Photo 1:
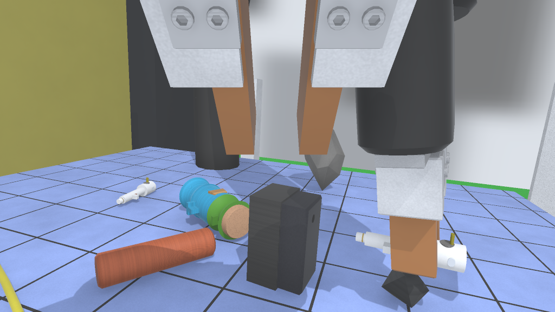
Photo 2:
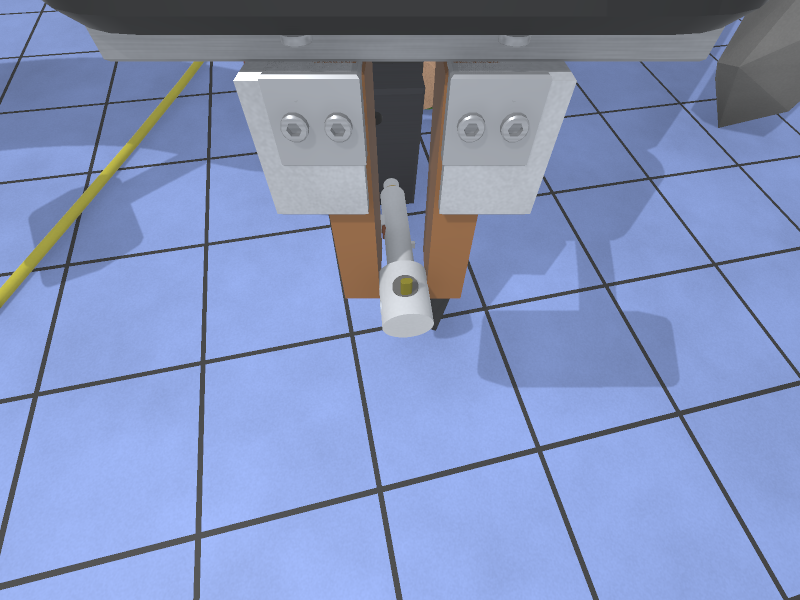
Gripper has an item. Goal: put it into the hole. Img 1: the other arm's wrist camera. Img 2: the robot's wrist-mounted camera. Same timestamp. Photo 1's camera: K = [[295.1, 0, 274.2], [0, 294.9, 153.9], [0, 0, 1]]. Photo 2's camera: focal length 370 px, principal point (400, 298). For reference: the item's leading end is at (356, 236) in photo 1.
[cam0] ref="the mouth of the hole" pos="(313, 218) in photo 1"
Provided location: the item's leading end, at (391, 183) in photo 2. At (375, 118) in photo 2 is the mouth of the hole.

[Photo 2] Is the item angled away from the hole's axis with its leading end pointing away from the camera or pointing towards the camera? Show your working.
If it were straight, the item would be seen about 44° from end-on
It's seen about 42° from end-on
Its back end leans 44 - 42 = 2° towards the camera, so its leading end points away from the camera
Final answer: Away
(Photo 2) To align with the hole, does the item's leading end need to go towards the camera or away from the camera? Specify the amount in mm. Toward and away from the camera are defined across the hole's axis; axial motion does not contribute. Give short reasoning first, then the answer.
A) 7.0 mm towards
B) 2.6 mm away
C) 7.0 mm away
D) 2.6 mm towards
Photo 2: leading end at (391, 183), hole at (375, 118)
Photo 1: leading end at (356, 236), hole at (313, 218)
Let g be the gap along the axis, d the offset away from photo 2's camera, and s the offset to the right in photo 2
s ≈ 3.0 mm
In photo 2 it looks 22.0 mm out along the axis: 0.58 g + 0.82 d - 0.01 s = 22.0
In photo 1 it looks 28.7 mm out along the axis: 0.97 g + 0.12 d + 0.22 s = 28.7
Solving: g = 28.0 mm, d = 7.0 mm
Final answer: A
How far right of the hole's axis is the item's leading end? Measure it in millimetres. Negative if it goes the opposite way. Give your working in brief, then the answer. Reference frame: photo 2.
Leading end at (391, 183), hole at (375, 118)
Gap along the axis ≈ 28.0 mm
Pushed straight in, it lands at (384, 133)
Its miss has a component of 7.7 px right
Scale that way ≈ 2.53 px/mm
Offset = 7.7 / 2.53 = 3.0 mm
Final answer: 3.0
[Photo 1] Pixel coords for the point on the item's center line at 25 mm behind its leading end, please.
(398, 245)
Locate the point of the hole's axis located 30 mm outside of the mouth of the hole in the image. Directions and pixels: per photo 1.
(359, 229)
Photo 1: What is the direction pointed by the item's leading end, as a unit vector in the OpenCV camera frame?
[-0.90, -0.10, 0.42]
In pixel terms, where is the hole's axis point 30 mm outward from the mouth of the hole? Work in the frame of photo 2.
(381, 173)
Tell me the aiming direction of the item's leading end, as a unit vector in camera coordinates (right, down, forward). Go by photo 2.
[-0.10, -0.85, 0.51]
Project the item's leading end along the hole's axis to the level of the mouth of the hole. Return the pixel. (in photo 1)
(314, 226)
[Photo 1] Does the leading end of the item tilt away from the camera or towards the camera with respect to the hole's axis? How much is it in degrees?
1° away
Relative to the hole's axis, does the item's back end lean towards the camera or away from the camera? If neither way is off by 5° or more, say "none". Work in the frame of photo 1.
none
